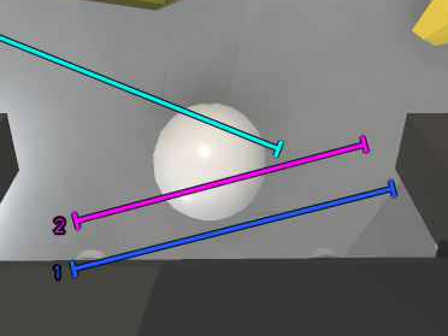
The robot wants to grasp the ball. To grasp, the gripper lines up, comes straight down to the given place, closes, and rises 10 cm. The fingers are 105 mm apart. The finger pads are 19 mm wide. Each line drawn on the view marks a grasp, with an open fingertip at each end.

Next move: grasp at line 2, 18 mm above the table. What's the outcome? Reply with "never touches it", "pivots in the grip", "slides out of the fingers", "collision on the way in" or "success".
success
